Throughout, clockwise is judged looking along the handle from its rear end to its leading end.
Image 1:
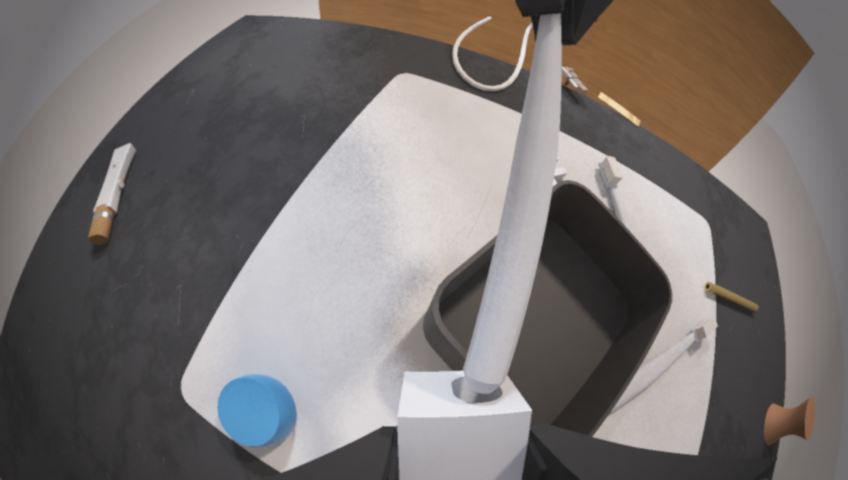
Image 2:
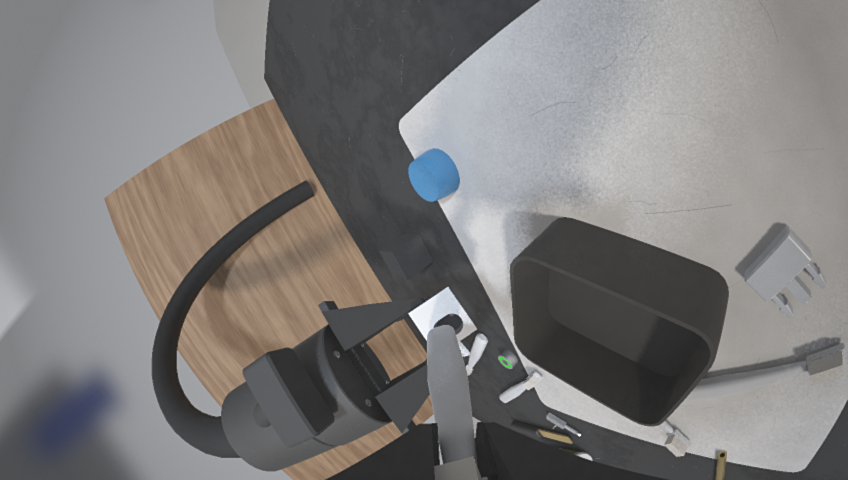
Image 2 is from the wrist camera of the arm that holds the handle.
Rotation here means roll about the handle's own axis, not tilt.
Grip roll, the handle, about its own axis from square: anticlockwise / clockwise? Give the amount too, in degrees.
anticlockwise, 19 deg
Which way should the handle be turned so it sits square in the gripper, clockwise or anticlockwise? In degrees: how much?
clockwise, 19 deg
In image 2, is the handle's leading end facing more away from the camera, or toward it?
away
